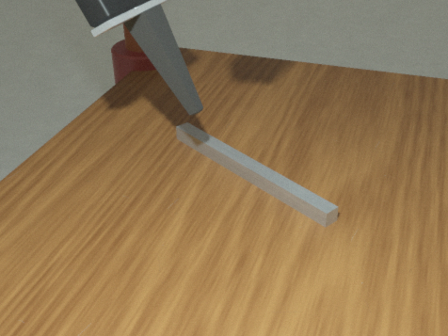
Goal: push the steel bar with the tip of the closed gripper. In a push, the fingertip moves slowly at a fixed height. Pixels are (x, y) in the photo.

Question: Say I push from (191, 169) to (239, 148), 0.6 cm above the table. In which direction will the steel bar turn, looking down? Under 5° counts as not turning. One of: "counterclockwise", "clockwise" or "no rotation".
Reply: clockwise
